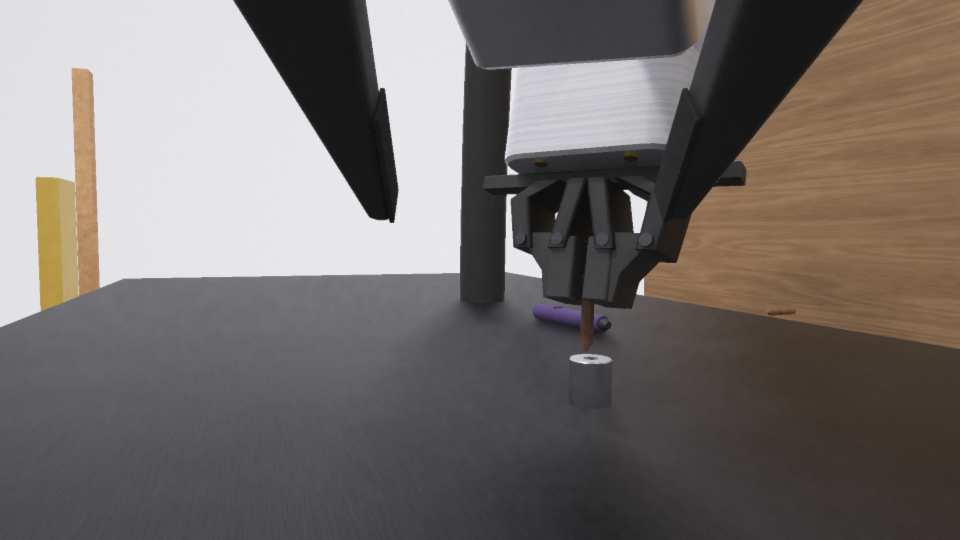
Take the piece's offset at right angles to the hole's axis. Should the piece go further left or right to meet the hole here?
right
